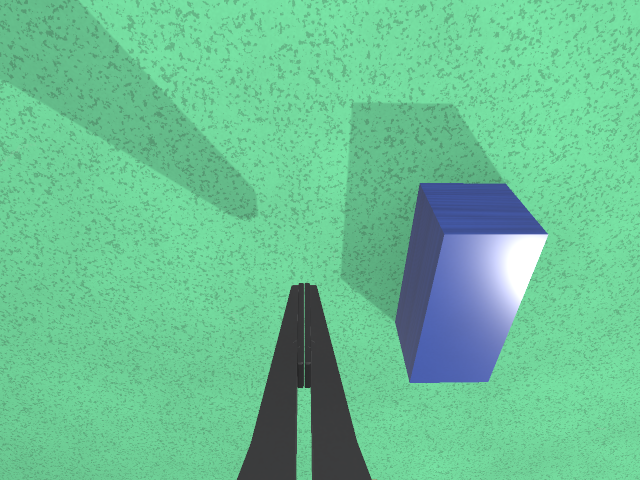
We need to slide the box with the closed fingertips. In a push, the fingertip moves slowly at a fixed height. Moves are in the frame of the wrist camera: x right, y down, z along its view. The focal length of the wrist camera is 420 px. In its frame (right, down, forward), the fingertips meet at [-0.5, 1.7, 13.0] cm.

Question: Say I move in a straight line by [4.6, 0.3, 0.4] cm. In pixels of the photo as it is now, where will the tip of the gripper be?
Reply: [449, 303]

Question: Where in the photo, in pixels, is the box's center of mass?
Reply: [455, 287]

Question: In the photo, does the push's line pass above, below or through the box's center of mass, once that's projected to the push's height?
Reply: Through it

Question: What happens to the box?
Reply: It slides along with almost no turn.

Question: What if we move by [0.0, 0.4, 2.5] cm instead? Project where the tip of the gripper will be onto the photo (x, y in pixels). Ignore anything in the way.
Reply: [306, 297]

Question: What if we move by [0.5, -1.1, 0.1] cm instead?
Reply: [321, 259]

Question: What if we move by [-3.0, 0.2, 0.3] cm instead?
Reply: [208, 298]

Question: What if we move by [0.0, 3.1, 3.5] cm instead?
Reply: [307, 362]

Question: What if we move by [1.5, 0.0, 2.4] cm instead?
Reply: [346, 286]
